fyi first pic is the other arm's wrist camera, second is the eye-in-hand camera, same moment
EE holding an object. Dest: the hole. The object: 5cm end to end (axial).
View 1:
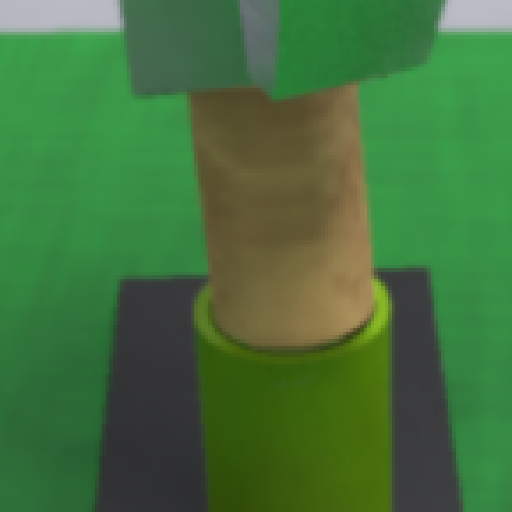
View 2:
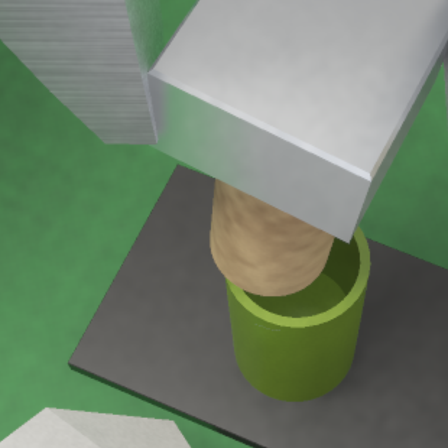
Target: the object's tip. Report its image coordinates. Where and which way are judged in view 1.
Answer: [295, 321]

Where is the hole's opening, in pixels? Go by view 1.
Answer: [291, 306]

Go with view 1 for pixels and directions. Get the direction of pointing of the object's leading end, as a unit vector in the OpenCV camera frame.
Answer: [0.11, 0.90, 0.43]

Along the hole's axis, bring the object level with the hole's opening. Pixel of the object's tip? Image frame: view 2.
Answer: [268, 251]

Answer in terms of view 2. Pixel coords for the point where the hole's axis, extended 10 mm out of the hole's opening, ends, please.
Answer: [297, 229]

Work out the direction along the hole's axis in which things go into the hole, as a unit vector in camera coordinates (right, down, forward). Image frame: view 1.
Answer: [0.05, 0.85, 0.52]

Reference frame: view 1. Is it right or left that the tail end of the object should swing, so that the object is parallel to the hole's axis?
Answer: Right

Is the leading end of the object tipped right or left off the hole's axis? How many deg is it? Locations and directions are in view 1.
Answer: 3.3 degrees right

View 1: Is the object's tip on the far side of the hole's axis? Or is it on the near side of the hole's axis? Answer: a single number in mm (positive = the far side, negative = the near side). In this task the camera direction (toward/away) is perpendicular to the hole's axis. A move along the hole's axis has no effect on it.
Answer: -5

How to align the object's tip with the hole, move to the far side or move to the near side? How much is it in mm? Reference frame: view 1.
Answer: 5 mm to the far side

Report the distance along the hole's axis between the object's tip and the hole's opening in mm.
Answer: 1 mm

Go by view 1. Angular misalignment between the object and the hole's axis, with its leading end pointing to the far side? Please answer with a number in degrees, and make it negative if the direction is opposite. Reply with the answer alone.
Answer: -5.7

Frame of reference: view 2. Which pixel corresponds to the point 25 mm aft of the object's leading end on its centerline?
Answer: [286, 161]

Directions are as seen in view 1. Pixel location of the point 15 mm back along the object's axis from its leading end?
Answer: [283, 208]

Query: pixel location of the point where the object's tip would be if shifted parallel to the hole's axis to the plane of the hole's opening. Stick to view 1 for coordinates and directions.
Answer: [296, 328]

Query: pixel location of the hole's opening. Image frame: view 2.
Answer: [296, 259]

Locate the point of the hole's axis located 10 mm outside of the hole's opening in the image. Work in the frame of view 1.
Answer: [288, 237]

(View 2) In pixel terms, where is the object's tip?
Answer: [268, 248]
